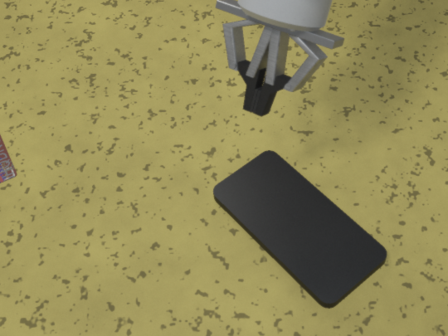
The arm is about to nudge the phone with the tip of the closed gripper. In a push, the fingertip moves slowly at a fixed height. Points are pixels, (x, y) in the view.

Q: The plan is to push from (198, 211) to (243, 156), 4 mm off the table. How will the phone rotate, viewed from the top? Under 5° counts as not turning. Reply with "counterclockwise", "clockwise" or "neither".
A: clockwise
